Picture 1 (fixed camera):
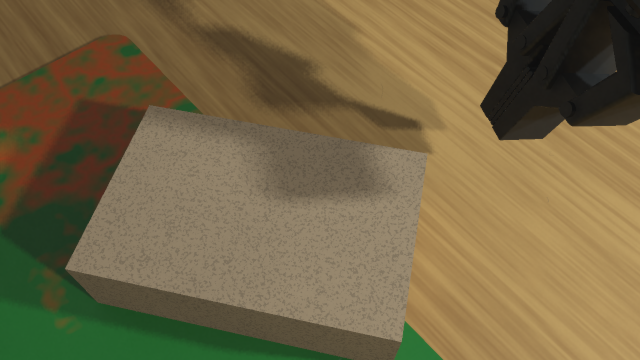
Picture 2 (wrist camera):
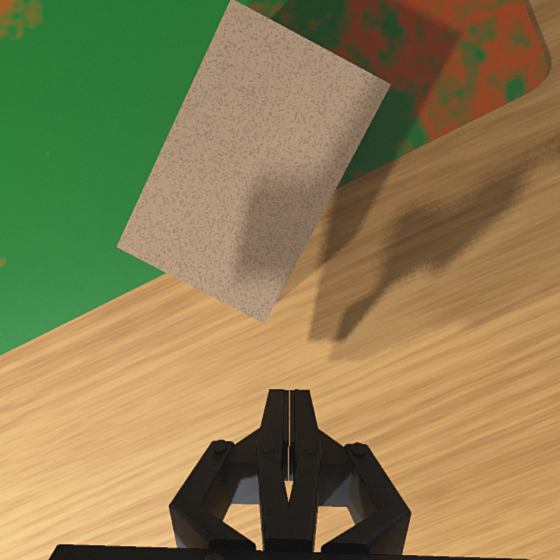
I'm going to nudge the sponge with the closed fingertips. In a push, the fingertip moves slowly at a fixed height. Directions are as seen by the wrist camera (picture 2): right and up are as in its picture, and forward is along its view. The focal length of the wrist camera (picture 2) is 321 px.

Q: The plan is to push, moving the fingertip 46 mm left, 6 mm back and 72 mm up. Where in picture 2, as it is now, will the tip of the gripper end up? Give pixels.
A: (174, 235)

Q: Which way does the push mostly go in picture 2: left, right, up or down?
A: up

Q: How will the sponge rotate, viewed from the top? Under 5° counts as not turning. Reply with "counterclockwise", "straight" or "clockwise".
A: clockwise
